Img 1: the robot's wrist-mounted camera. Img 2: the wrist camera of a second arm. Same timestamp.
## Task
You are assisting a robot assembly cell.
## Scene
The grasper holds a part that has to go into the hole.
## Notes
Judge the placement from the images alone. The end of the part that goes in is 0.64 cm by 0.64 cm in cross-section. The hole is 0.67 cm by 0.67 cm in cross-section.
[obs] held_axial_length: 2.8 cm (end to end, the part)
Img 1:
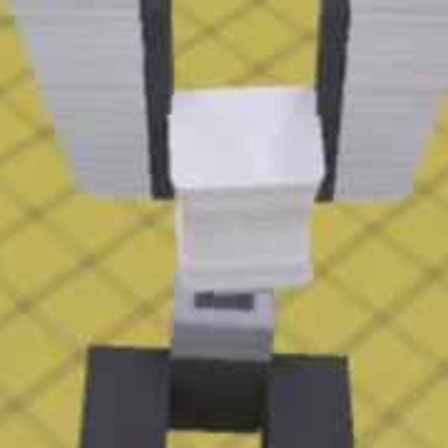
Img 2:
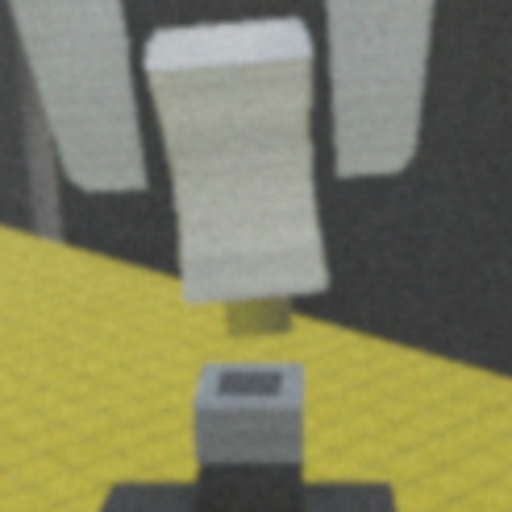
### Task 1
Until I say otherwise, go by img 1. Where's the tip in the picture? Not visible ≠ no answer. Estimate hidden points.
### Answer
[243, 267]

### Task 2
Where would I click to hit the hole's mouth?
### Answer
[225, 283]

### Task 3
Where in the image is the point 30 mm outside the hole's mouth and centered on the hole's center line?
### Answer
[245, 102]

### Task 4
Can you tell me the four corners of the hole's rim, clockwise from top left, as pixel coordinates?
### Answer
[196, 258], [255, 261], [255, 309], [194, 306]

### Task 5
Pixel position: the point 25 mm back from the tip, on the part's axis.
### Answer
[245, 152]

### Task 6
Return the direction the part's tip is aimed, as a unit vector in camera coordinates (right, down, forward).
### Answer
[-0.03, 0.47, 0.88]

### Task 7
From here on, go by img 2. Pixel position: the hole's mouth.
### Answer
[250, 382]

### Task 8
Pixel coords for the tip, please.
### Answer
[259, 319]

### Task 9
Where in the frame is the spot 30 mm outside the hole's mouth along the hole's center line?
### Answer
[241, 98]

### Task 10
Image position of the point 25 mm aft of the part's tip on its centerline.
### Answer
[231, 78]

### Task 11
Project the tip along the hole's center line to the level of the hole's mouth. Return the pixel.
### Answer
[261, 398]

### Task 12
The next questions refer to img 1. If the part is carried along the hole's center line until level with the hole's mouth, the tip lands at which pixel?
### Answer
[237, 314]

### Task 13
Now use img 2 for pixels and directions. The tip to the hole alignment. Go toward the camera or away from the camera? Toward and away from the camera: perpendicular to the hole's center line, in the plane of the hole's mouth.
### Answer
Away

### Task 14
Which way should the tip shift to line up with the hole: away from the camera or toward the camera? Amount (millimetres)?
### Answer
Away, 4 mm

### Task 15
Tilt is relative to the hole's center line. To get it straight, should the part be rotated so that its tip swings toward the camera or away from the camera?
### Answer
Toward the camera

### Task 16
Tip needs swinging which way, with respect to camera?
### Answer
Toward the camera.

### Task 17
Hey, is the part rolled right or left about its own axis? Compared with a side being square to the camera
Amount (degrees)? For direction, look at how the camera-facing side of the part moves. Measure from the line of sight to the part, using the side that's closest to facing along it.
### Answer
Hard to tell from this view: somewhere between 6° left and 25° right. I'd look again from closer, or from another side.

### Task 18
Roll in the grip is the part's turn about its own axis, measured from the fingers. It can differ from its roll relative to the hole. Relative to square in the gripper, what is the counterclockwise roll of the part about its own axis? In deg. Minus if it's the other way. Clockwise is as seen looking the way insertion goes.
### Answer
+4

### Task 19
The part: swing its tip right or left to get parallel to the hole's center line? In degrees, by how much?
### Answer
Left, 4°

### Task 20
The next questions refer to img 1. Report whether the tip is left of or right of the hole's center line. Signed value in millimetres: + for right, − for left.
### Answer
+2

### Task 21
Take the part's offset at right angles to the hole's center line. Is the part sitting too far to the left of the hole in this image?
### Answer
No
